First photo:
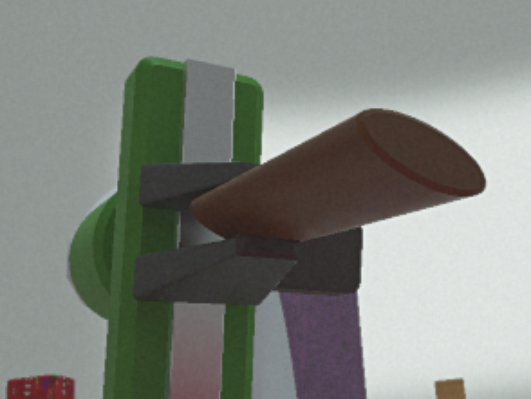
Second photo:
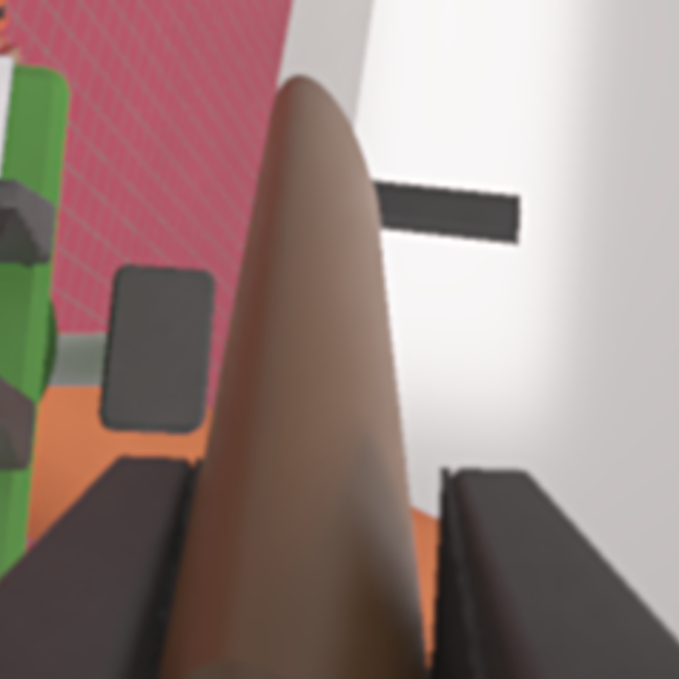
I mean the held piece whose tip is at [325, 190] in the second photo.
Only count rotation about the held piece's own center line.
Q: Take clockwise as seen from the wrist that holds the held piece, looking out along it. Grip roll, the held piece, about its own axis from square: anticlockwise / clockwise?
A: Anticlockwise
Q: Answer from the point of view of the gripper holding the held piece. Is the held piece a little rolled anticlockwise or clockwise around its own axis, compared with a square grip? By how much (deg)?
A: Anticlockwise, 16°
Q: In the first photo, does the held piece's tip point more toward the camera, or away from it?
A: Toward
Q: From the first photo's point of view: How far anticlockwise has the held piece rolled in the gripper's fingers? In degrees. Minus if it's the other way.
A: -16
